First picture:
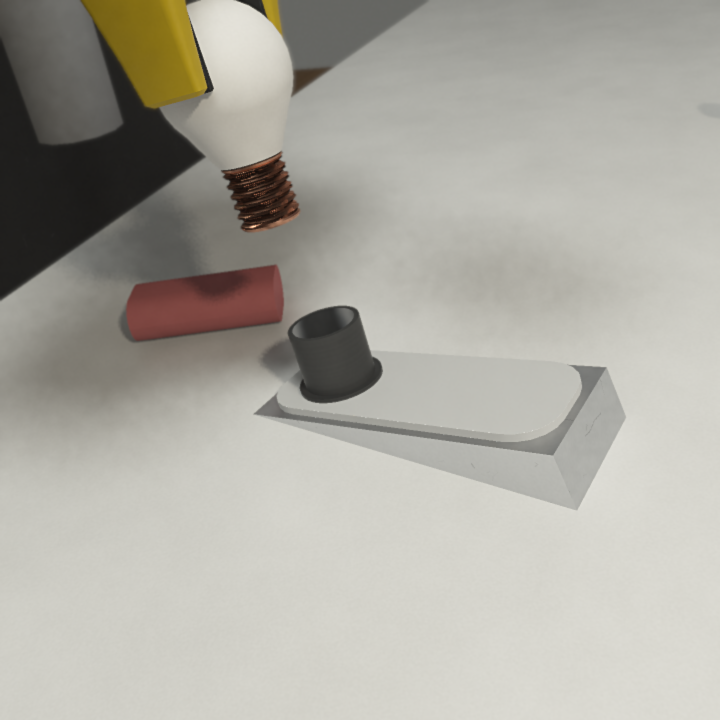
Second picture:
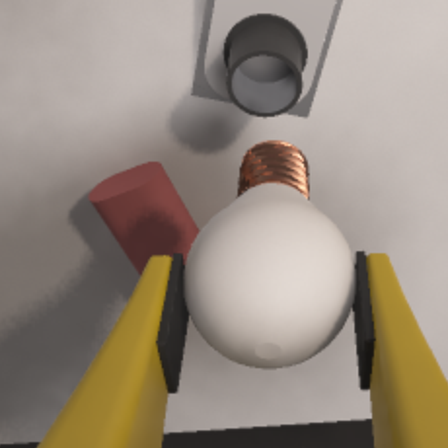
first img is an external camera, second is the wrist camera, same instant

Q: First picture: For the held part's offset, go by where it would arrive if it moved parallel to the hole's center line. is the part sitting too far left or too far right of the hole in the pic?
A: too far left
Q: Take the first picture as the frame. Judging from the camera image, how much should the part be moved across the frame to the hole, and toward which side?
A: 4.7 mm toward the right
